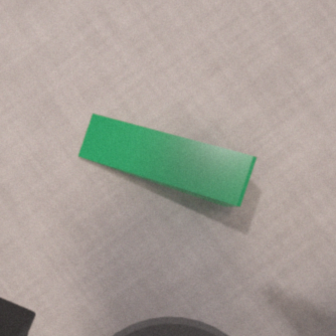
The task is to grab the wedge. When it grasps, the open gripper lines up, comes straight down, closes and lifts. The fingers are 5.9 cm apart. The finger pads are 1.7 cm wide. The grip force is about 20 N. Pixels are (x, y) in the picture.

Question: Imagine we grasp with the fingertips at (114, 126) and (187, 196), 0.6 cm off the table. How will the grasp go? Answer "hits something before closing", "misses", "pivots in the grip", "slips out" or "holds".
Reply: hits something before closing
